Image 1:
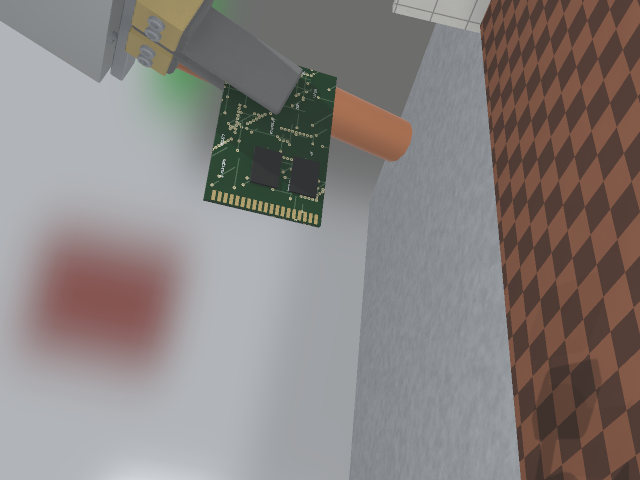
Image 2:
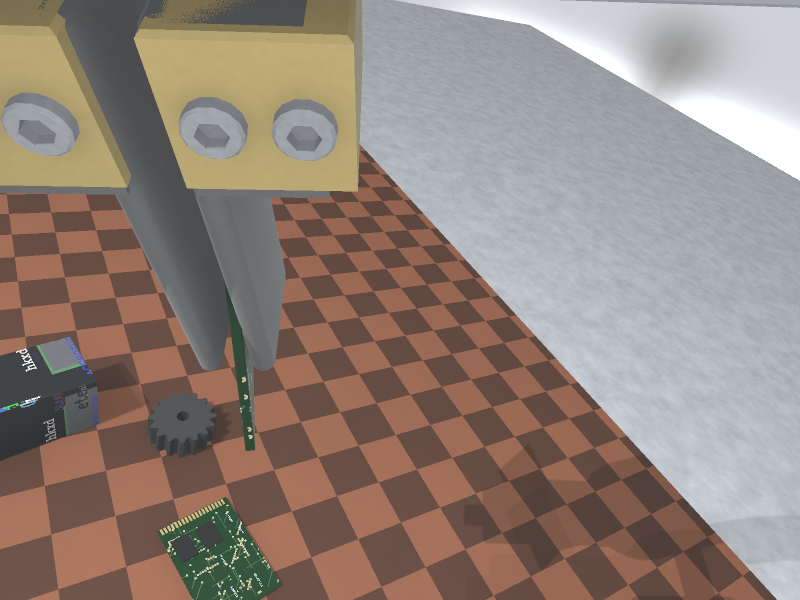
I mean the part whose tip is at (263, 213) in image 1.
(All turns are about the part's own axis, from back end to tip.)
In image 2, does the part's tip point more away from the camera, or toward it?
Away
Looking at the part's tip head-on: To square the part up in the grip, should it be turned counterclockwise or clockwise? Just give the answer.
Clockwise
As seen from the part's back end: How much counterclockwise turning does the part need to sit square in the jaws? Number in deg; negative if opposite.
3
